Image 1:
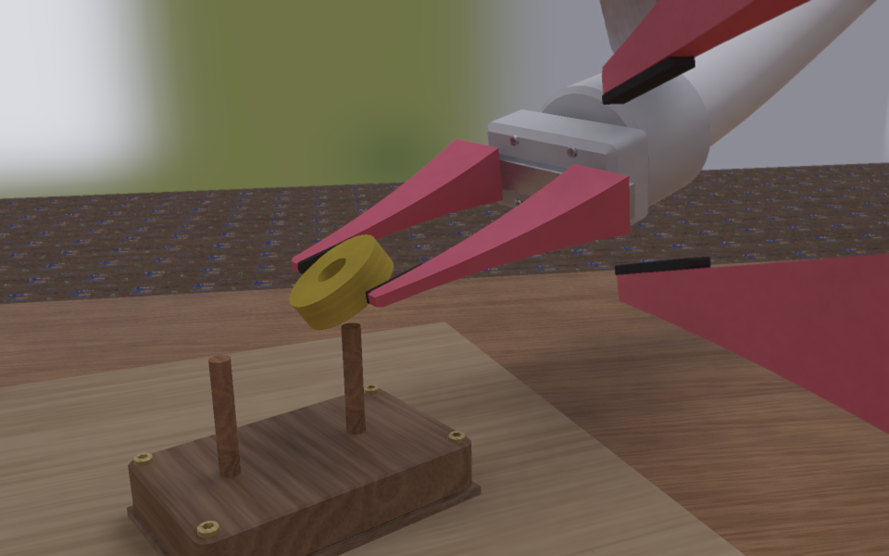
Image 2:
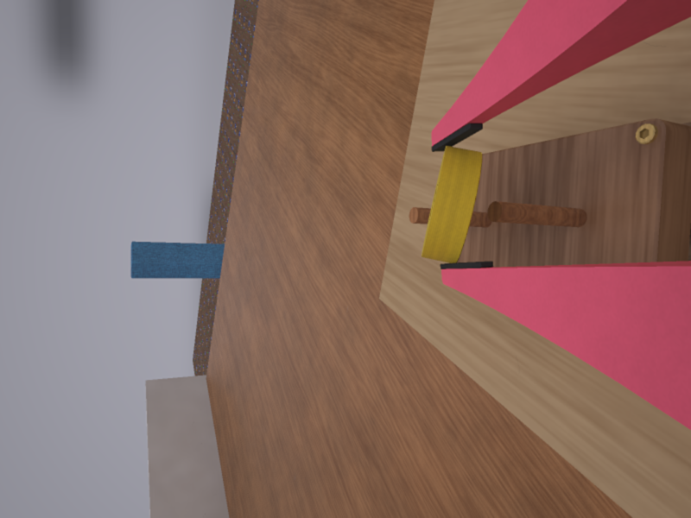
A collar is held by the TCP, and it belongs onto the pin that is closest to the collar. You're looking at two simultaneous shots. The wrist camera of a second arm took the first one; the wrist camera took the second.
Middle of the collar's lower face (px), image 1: [351, 293]
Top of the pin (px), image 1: [350, 325]
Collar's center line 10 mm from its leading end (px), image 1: [335, 274]
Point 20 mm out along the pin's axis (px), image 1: [348, 275]
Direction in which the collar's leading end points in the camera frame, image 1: [0.55, 0.73, 0.41]
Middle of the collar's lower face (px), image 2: [467, 209]
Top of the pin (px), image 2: [494, 211]
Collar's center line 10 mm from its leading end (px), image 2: [439, 203]
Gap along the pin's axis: 13.0 mm
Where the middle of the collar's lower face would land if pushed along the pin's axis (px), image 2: [496, 211]
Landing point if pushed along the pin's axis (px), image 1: [352, 325]
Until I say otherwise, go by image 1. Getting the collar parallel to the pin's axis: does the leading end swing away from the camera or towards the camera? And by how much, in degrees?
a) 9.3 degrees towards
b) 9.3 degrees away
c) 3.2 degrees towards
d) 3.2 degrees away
a
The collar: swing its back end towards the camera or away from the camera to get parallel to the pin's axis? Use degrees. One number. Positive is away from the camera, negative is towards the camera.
9.3
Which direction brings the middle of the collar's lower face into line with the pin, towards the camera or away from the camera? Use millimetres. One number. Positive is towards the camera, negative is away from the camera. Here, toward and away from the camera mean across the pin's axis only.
0.5
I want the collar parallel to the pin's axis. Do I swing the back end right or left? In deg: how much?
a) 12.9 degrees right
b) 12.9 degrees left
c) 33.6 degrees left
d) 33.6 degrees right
d
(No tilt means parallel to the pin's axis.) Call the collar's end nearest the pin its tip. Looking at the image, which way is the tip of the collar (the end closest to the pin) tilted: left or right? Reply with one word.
right
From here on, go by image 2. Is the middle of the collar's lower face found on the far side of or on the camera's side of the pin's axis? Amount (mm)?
Camera's side, 0.8 mm
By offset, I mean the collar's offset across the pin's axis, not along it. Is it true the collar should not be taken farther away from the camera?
No
